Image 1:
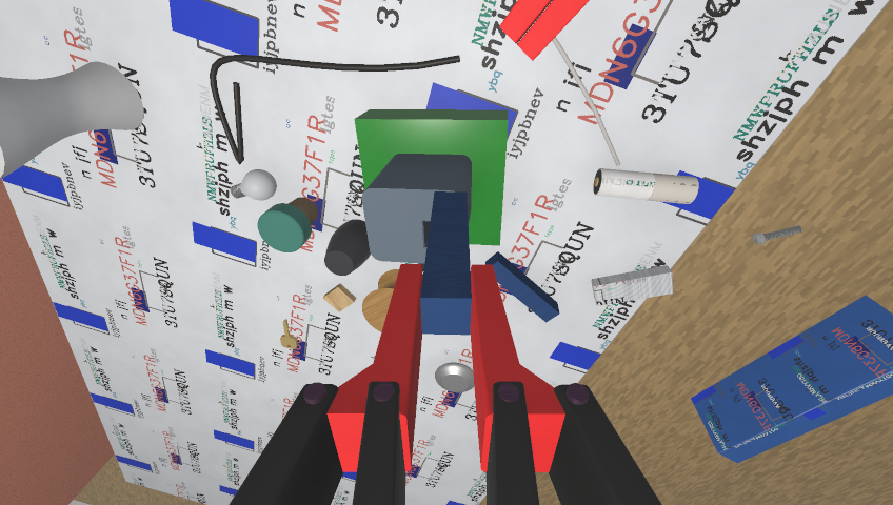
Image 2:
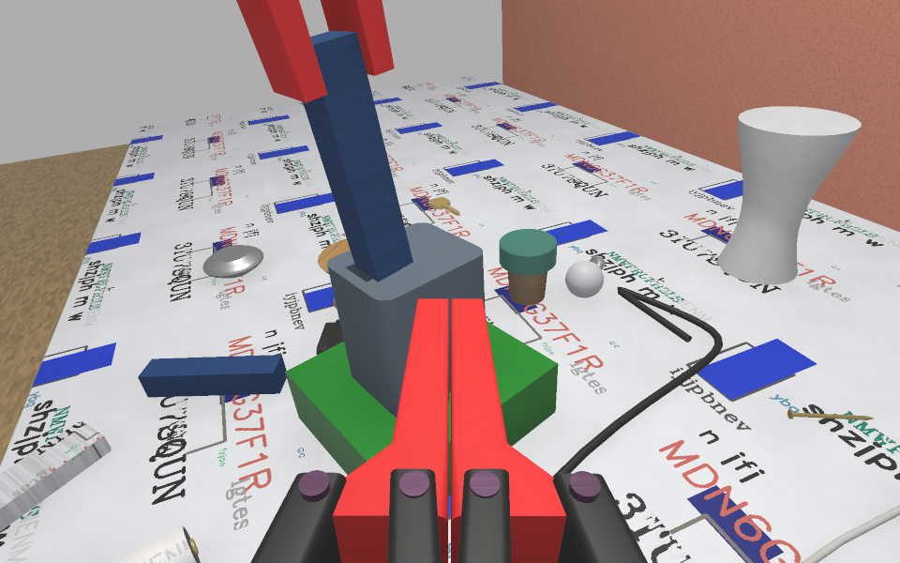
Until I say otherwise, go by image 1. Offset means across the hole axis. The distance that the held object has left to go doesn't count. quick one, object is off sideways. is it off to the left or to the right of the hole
to the right
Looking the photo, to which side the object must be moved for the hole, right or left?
Left
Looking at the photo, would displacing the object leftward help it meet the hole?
Yes
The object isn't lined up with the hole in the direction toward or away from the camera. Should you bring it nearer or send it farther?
Farther
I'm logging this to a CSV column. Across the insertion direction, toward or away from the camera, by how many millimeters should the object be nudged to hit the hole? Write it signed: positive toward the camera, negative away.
-29
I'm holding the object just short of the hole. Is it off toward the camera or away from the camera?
It's off toward the camera.
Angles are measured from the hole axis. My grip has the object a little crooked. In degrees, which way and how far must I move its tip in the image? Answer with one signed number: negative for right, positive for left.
-6°
